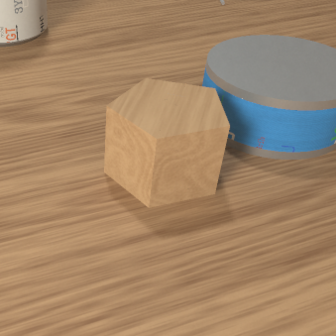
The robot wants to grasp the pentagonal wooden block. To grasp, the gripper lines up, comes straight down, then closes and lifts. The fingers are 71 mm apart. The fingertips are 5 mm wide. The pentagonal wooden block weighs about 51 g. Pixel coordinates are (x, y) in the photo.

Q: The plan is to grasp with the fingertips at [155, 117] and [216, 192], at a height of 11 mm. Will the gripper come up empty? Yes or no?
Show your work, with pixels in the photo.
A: Way in: clear.
The fingers overlap it by 28 mm from their tips.
Width at the pads: 48 mm
Once gripped, the pads press on it about 20° from head-on.
Weight: about 51 g
Center of mass: [165, 140], 11 mm horizontally from the middle of where it's gripped
The pads can hold that.
Answer: No
